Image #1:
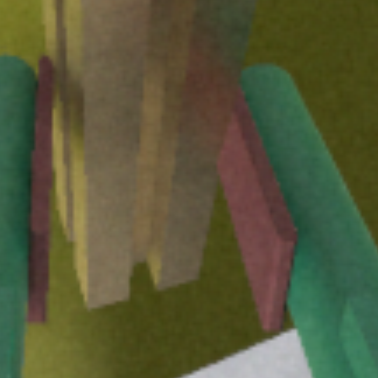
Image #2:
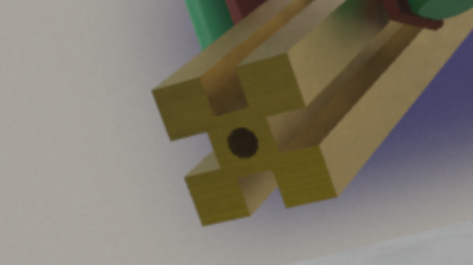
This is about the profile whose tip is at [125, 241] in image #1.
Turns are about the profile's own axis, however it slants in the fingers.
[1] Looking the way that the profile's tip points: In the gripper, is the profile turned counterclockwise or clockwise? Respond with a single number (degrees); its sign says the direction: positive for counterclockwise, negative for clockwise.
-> 16
